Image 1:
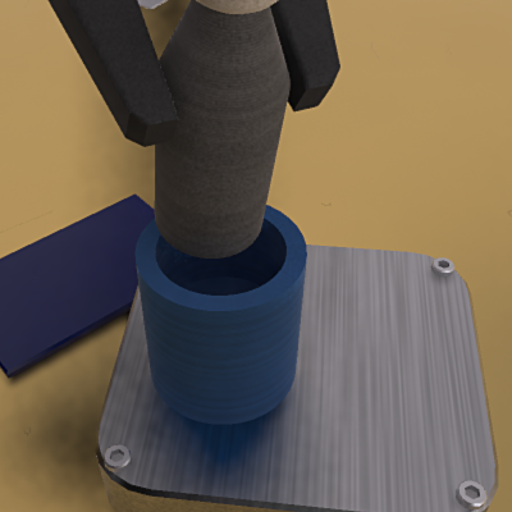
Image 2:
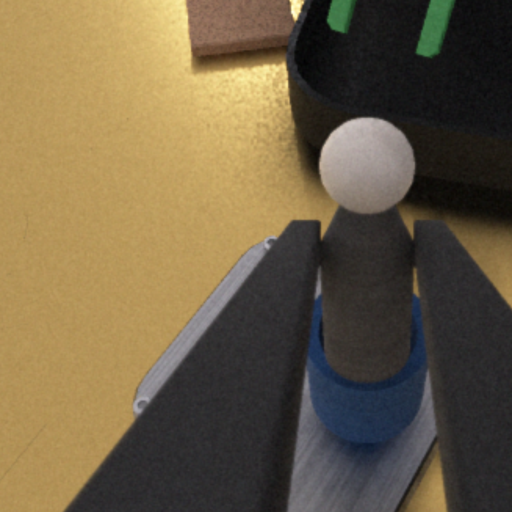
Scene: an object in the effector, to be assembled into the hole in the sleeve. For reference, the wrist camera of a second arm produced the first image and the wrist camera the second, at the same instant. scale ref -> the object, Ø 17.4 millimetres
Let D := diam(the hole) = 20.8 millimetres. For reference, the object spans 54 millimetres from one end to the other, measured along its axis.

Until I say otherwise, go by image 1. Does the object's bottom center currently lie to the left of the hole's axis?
Yes
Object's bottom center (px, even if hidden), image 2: (367, 349)
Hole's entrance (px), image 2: (368, 330)
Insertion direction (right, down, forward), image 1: [0.01, 0.69, 0.72]
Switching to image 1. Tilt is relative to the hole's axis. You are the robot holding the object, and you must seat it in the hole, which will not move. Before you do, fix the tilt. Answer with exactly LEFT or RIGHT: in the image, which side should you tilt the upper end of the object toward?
LEFT
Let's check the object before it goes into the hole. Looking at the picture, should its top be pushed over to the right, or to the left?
Left
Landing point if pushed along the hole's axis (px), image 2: (367, 354)
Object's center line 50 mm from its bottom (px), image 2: (367, 149)
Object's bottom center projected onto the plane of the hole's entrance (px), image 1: (209, 227)
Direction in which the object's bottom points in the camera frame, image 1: [-0.08, 0.53, 0.84]
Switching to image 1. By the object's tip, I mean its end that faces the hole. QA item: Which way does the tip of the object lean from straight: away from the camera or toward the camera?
The tip leans 11° away from the camera.
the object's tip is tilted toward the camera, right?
no
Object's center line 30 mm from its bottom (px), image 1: (224, 64)
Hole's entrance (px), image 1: (221, 249)
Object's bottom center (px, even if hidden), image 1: (208, 216)
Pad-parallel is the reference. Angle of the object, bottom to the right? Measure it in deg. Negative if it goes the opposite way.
0
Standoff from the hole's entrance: 2.3 mm
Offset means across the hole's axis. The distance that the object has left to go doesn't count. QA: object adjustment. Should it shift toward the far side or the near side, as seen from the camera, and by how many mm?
Near side, 5.2 mm
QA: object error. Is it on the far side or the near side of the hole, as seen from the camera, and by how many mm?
Far side, 5.2 mm
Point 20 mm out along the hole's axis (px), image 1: (218, 140)
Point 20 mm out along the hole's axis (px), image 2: (369, 280)
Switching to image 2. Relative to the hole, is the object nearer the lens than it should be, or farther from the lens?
Nearer
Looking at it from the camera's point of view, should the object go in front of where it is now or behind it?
behind
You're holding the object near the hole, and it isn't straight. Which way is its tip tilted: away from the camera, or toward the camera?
toward
